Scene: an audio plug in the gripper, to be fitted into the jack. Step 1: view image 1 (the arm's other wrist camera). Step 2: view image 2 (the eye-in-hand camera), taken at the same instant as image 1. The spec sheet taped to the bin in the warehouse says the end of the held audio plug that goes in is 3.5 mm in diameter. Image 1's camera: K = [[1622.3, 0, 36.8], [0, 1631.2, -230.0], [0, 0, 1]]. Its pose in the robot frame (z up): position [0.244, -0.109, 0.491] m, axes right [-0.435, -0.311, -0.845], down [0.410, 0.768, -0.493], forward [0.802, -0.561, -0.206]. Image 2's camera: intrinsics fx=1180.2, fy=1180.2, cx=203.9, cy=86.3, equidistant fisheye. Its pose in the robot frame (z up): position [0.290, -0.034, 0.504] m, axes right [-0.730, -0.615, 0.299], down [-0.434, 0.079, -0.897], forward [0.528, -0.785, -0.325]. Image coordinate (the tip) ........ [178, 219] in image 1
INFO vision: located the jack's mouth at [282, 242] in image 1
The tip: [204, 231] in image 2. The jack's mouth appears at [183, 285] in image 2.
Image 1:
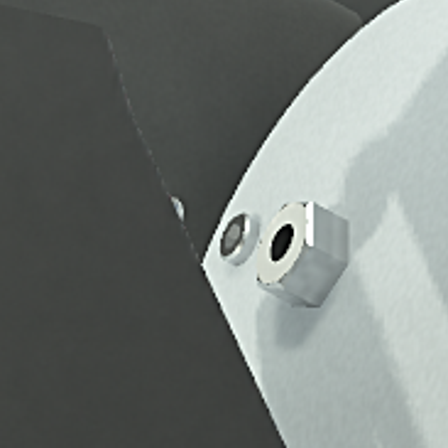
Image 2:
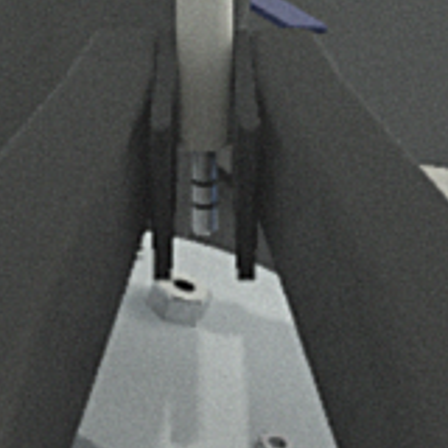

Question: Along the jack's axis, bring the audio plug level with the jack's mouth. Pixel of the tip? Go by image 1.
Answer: [288, 277]
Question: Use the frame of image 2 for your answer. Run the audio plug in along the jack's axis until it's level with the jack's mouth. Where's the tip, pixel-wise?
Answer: [180, 300]
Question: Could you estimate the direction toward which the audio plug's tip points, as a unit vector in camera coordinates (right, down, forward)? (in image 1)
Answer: [0.97, 0.23, 0.13]
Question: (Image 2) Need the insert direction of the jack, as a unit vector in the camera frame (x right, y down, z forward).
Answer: [-0.30, 0.90, 0.32]
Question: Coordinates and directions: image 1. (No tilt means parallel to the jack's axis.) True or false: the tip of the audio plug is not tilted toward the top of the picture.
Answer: False
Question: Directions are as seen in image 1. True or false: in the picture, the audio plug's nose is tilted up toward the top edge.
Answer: True
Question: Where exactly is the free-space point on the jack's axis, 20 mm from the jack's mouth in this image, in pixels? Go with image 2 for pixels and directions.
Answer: [224, 169]
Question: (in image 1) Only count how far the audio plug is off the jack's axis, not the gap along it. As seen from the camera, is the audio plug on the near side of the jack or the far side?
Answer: near
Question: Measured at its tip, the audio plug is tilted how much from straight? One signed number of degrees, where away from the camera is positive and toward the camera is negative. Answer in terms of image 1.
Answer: -7°
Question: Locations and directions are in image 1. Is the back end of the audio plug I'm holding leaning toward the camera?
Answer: No.
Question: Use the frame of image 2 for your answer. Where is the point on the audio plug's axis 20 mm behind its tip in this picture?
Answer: [204, 100]
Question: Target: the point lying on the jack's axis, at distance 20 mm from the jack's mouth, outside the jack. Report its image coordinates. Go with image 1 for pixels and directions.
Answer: [100, 145]
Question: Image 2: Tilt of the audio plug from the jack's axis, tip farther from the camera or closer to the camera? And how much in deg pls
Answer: 3 degrees farther
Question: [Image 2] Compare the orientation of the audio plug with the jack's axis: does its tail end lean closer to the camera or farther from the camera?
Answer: Closer
